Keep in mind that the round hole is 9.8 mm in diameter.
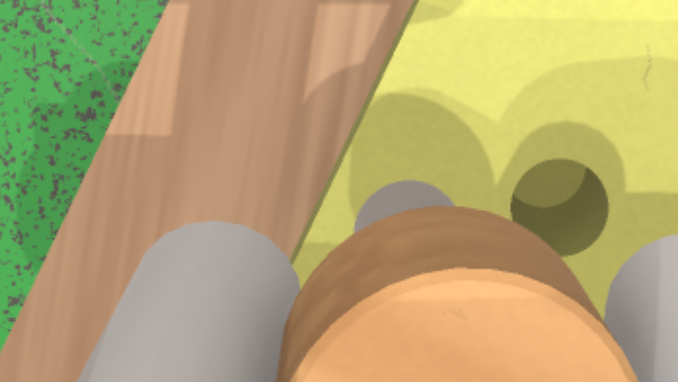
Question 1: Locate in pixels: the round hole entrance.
(559, 207)
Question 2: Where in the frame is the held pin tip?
(407, 231)
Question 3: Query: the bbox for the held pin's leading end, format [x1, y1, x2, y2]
[365, 189, 448, 272]
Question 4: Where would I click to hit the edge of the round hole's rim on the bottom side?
(559, 256)
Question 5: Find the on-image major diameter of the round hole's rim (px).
98
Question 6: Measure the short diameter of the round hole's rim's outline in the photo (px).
97
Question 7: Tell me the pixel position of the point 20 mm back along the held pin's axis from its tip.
(427, 314)
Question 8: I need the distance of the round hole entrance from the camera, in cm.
12.9 cm
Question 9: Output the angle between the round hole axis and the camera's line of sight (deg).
16
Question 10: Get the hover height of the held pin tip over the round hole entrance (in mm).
17
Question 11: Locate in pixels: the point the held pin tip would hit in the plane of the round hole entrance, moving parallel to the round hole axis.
(411, 182)
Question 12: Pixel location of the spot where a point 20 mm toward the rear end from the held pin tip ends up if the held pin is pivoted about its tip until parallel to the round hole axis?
(399, 311)
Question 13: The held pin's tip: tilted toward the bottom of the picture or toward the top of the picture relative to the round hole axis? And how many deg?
1° up
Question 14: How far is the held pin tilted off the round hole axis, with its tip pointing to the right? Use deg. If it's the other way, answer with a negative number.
-6
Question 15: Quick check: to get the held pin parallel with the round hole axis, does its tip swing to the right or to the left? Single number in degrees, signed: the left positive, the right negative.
-6
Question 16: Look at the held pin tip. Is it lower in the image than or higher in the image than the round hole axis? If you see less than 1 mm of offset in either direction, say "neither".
higher
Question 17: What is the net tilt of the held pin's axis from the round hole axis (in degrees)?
6
